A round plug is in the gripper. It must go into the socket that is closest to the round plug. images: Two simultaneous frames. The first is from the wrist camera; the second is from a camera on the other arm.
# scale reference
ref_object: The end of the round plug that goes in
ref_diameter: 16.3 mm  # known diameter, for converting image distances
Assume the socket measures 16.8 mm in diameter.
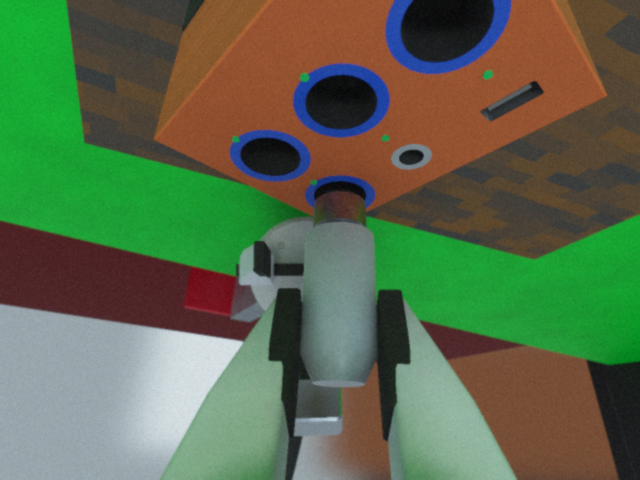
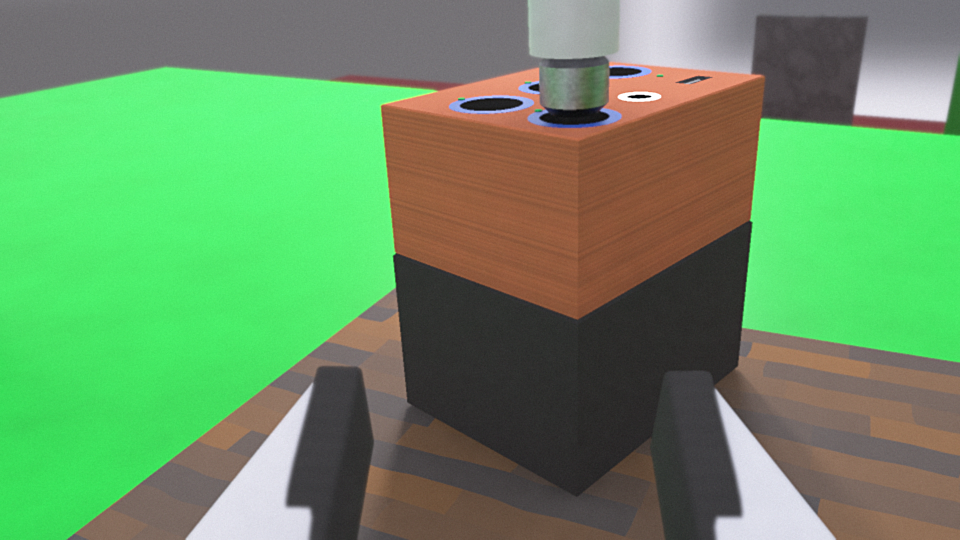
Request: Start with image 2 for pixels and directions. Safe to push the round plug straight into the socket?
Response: Yes. It's lined up and straight, so slide it straight in.
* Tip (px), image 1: [339, 199]
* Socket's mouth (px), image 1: [339, 196]
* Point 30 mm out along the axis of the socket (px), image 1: [339, 285]
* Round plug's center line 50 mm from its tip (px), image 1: [338, 361]
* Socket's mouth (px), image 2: [574, 116]
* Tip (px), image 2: [574, 112]
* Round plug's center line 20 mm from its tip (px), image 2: [574, 24]
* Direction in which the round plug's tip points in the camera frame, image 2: [0.05, 0.91, 0.41]
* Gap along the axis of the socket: 1 mm
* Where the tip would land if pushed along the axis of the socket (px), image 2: [574, 116]
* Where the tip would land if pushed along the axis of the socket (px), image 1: [339, 196]
